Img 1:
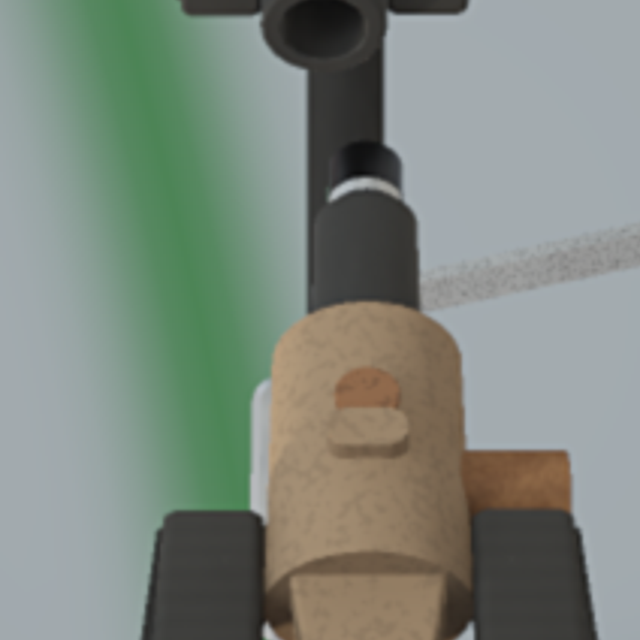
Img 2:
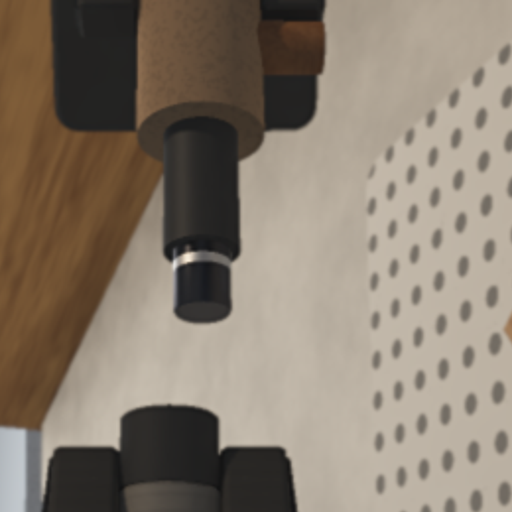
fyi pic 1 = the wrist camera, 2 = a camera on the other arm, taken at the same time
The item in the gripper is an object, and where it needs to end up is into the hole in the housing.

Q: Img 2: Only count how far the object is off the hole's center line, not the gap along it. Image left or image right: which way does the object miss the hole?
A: Image right

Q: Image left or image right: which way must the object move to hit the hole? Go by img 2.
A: Image left

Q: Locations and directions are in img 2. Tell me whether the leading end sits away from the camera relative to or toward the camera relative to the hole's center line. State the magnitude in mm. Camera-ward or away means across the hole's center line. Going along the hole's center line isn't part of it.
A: Toward, 7.1 mm

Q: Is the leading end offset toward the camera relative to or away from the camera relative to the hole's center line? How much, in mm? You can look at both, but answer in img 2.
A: Toward, 7.1 mm

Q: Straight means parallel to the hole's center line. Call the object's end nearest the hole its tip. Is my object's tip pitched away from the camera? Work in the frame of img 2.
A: No.
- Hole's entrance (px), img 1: (323, 29)
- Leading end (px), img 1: (365, 166)
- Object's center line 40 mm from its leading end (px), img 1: (368, 544)
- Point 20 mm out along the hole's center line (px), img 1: (321, 196)
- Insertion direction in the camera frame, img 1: [0.00, -0.78, 0.63]
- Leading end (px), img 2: (202, 313)
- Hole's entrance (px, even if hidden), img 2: (169, 417)
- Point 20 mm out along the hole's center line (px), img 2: (169, 255)
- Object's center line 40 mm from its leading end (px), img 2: (199, 17)
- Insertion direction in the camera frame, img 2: [0.00, 0.94, -0.35]
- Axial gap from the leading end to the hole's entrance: 10.0 mm
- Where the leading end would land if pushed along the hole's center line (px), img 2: (203, 399)
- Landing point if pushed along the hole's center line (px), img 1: (365, 86)

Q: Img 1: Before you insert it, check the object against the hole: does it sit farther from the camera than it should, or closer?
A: Farther
